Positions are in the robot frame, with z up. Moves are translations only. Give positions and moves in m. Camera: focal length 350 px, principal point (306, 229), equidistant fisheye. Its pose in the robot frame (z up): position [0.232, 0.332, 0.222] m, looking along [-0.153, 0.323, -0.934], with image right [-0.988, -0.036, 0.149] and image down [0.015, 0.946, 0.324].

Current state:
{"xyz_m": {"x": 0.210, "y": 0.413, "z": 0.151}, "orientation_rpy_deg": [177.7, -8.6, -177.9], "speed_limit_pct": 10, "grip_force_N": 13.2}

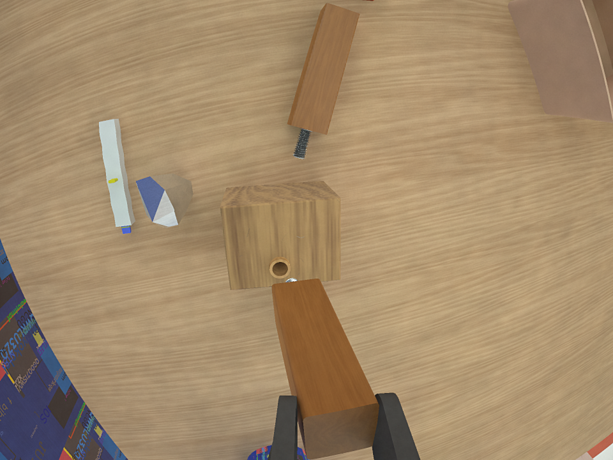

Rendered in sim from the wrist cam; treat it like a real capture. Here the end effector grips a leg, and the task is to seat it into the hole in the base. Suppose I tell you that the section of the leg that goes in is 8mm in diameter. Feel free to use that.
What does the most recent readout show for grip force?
13.2 N
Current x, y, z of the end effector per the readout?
{"x": 0.210, "y": 0.413, "z": 0.151}
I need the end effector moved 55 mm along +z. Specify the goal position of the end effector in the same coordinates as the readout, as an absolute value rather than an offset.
{"x": 0.210, "y": 0.413, "z": 0.206}
